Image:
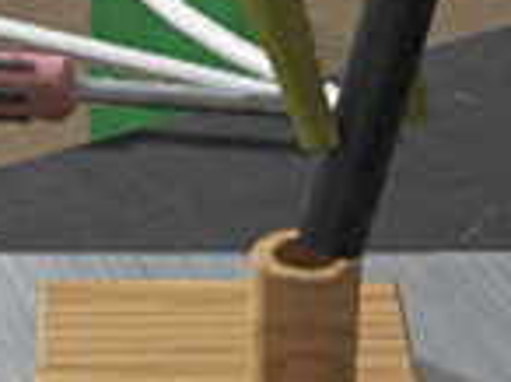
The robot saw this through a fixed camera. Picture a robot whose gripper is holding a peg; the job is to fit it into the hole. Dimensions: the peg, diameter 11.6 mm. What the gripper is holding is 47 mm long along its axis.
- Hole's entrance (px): (307, 253)
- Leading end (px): (329, 247)
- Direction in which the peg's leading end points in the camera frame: [-0.27, 0.95, 0.16]
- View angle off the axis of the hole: 62°
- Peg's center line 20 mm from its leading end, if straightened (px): (334, 138)
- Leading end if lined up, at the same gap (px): (308, 233)

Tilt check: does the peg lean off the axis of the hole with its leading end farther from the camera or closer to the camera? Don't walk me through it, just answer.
Closer

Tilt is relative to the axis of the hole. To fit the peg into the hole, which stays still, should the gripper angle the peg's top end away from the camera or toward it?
Angle the top end 12 degrees toward the camera.

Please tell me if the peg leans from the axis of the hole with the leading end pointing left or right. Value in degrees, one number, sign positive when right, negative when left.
-13

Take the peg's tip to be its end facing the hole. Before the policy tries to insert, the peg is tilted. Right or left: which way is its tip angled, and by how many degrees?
Left, 13 degrees

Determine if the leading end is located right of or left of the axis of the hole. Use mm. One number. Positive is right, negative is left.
3.6

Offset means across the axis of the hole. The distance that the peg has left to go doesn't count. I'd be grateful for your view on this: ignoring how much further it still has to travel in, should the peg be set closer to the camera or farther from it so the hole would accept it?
farther

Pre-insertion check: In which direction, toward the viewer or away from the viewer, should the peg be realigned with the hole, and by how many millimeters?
Away from the viewer, 4.8 mm
